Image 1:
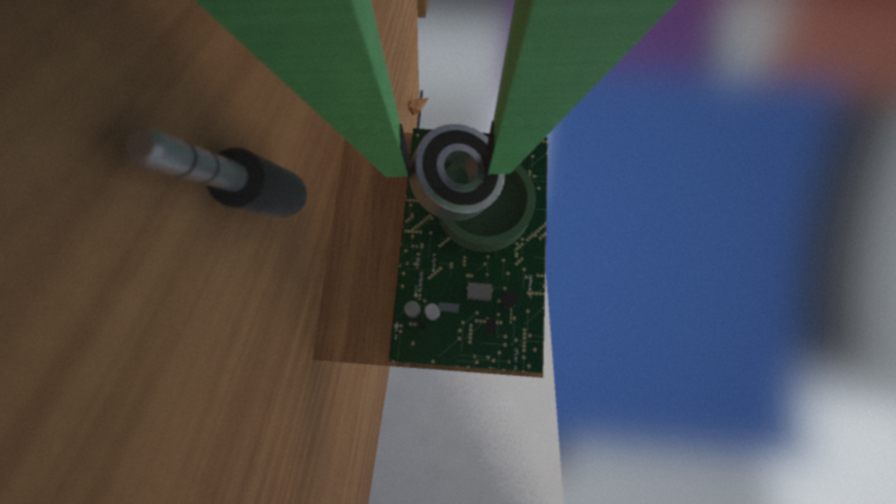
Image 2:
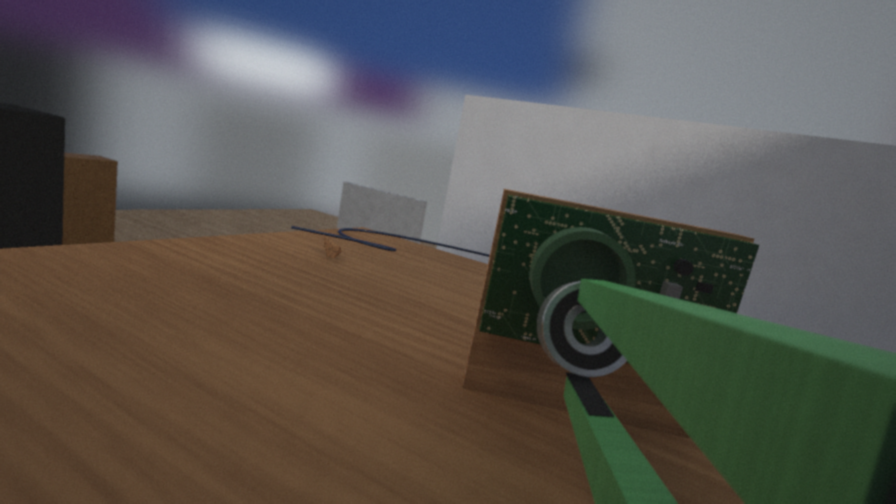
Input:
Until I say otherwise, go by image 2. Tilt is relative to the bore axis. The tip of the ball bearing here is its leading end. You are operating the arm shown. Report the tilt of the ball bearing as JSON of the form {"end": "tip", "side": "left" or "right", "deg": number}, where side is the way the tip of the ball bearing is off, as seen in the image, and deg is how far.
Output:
{"end": "tip", "side": "left", "deg": 4}
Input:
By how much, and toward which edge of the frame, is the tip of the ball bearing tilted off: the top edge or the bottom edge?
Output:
17° toward the bottom edge
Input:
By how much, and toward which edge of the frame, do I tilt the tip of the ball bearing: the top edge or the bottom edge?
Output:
17° toward the top edge
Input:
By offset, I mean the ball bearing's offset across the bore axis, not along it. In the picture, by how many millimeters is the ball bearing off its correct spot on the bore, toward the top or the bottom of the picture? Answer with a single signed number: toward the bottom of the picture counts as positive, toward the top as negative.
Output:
+13.6 mm
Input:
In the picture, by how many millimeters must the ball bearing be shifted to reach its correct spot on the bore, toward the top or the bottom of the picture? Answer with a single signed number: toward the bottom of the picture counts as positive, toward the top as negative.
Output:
-13.6 mm
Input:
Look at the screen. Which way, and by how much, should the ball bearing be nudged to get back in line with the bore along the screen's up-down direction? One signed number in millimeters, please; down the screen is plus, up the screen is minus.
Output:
-13.6 mm
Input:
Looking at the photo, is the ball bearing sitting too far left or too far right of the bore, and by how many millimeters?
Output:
Too far left, 2.8 mm
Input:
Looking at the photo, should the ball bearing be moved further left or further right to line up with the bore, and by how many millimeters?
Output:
Further right, 2.8 mm
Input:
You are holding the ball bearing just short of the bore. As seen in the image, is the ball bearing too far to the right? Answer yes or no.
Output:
No
